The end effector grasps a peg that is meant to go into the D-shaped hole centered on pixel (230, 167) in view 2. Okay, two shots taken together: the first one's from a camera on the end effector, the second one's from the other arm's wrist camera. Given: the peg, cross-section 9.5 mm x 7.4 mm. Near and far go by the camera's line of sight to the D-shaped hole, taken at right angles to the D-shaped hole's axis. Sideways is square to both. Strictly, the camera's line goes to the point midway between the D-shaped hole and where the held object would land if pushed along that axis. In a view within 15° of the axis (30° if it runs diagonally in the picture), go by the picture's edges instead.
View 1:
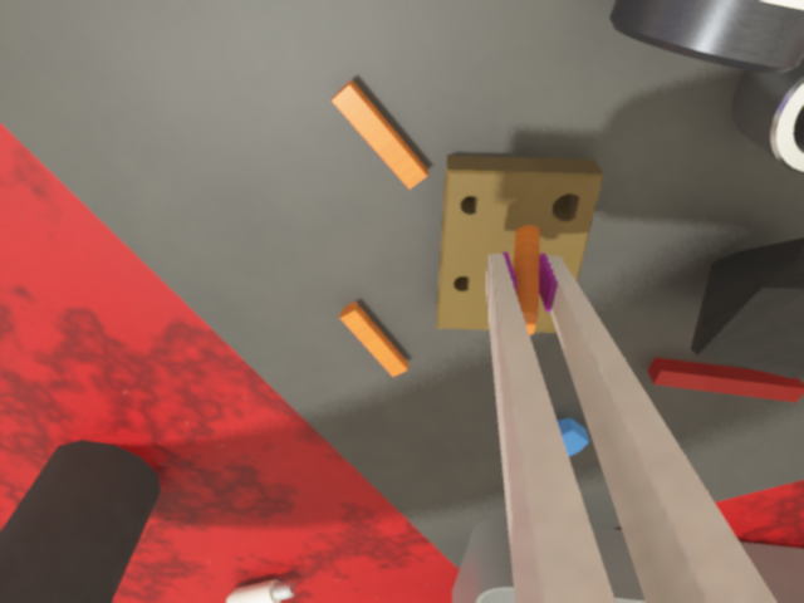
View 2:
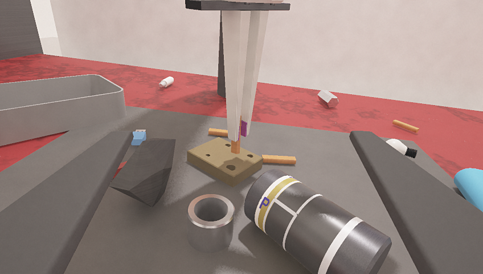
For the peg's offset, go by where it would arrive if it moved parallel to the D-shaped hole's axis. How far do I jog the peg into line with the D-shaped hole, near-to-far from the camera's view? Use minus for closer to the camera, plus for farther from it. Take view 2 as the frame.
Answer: -15 mm

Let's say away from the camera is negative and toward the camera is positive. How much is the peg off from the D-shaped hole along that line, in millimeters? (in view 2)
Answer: -15 mm

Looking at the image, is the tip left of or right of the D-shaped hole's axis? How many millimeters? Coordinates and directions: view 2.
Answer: 4 mm right

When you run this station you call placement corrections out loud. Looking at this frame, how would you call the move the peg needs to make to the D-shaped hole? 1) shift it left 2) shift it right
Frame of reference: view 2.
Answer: 1

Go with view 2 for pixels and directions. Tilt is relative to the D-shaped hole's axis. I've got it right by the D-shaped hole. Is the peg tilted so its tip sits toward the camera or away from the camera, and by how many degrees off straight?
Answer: Tip toward the camera, 12°

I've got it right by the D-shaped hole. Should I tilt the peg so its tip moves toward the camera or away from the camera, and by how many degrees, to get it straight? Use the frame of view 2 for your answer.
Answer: Tip away from the camera, 12°
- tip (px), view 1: [529, 236]
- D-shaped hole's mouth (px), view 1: [567, 208]
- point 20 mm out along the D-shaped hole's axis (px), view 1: [581, 237]
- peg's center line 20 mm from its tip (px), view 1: [527, 276]
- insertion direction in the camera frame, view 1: [0.05, -0.58, 0.81]
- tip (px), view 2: [235, 152]
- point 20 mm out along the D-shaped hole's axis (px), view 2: [232, 150]
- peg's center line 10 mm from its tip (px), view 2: [235, 143]
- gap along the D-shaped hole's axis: 10 mm
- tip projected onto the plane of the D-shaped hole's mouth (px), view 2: [234, 160]
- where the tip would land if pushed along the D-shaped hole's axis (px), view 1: [525, 222]

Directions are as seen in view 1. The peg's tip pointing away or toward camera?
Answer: toward

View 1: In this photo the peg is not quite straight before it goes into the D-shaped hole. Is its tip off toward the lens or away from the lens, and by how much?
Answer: Toward the lens, 5°

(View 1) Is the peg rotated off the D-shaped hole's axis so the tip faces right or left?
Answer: right
